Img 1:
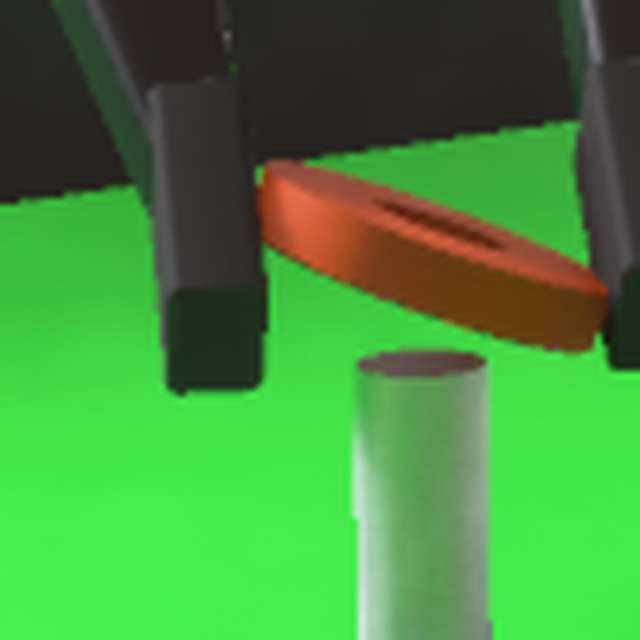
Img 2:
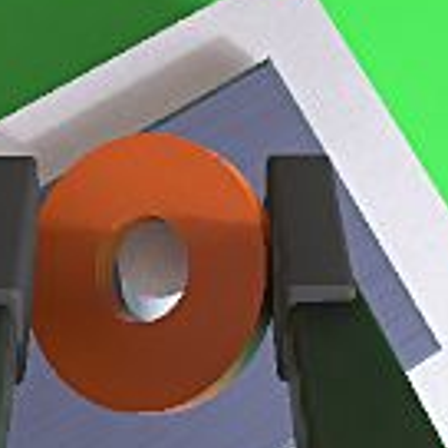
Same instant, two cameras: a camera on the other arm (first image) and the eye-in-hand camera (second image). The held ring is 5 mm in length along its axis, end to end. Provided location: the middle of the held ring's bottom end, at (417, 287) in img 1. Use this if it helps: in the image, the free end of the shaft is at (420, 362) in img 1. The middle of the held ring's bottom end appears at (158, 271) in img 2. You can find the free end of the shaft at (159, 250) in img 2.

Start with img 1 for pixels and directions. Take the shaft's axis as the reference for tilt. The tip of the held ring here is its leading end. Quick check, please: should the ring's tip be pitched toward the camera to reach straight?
No
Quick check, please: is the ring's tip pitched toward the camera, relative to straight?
Yes
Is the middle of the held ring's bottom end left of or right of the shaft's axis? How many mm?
0.2 mm left
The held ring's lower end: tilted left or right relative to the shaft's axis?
left
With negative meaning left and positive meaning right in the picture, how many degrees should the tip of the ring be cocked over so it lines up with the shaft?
21.4°
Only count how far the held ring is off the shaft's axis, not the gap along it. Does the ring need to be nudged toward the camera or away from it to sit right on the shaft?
Toward it
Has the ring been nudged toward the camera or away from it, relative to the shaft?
Away from it
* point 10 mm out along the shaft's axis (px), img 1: (418, 217)
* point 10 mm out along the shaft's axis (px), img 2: (160, 237)
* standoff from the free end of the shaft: 4.7 mm
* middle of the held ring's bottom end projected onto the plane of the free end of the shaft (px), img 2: (158, 276)
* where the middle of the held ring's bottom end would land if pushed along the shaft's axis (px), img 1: (418, 355)
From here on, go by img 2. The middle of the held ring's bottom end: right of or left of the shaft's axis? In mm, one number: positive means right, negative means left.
-0.1
